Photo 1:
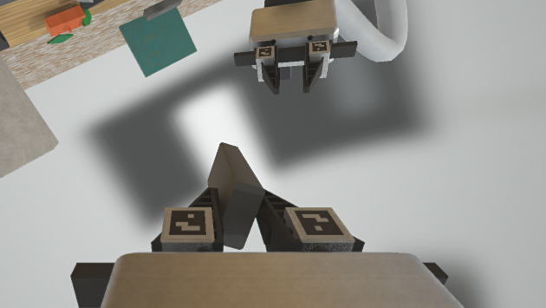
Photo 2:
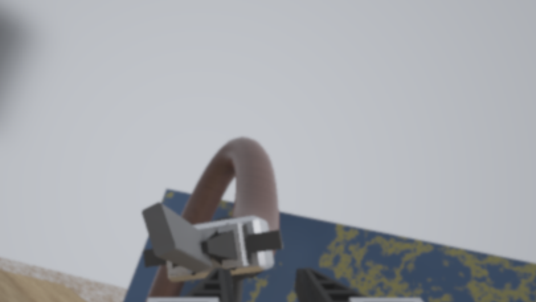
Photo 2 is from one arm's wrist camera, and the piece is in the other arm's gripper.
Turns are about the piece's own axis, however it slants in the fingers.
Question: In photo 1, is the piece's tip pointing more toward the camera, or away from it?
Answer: away

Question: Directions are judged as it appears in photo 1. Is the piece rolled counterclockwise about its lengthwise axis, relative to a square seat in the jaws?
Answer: no
